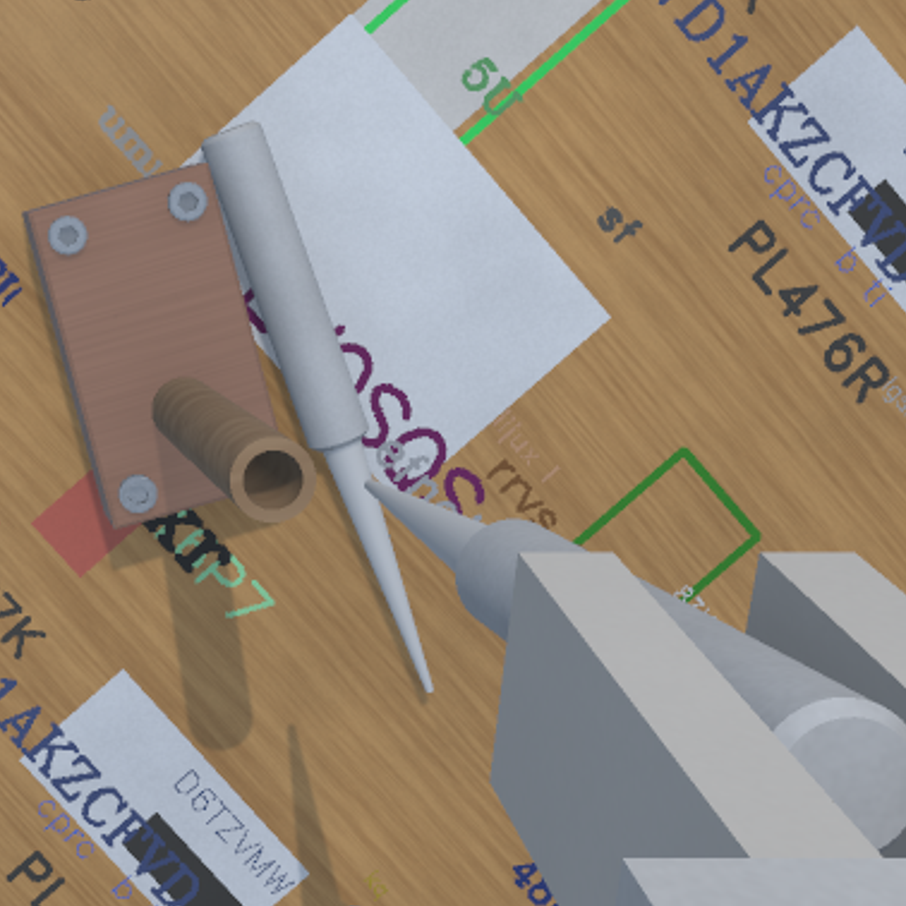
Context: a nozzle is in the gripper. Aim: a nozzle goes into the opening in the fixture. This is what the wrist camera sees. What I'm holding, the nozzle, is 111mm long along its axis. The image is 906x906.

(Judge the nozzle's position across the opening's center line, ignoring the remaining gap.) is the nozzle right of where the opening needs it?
yes
